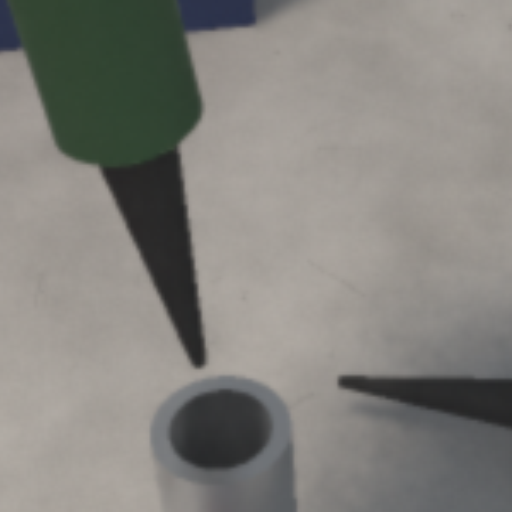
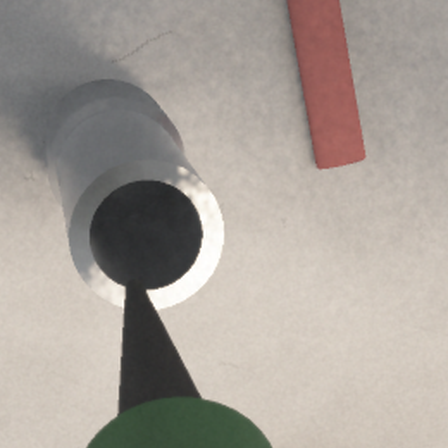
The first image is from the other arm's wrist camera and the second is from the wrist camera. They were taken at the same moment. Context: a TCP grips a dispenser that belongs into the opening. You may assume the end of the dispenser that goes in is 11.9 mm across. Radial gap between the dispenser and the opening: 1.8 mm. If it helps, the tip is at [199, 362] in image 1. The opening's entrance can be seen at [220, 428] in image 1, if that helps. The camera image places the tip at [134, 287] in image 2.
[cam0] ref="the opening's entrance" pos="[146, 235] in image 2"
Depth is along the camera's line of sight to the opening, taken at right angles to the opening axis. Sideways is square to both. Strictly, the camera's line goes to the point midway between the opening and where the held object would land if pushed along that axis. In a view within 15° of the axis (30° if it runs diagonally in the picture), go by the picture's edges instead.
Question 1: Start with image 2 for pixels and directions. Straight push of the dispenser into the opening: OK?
No. Tilt the dispenser's rear end 3.0° right and 7.9° toward the camera, pivoting on its tip. Shift the dispenser 3.9 mm right and 3.1 mm toward the camera. Then push it straight in.
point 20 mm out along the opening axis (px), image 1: [211, 338]
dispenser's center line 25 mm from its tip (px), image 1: [161, 234]
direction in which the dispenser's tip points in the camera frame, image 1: [0.09, 0.77, 0.63]
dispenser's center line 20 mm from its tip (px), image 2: [150, 362]
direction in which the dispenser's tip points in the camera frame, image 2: [-0.03, -0.34, 0.94]
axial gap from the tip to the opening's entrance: 10.4 mm
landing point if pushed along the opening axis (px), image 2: [127, 266]
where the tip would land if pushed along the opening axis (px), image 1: [204, 408]
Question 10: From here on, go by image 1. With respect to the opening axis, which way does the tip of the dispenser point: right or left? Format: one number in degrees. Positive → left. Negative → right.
-6.9
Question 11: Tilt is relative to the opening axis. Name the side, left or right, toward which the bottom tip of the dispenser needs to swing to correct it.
left
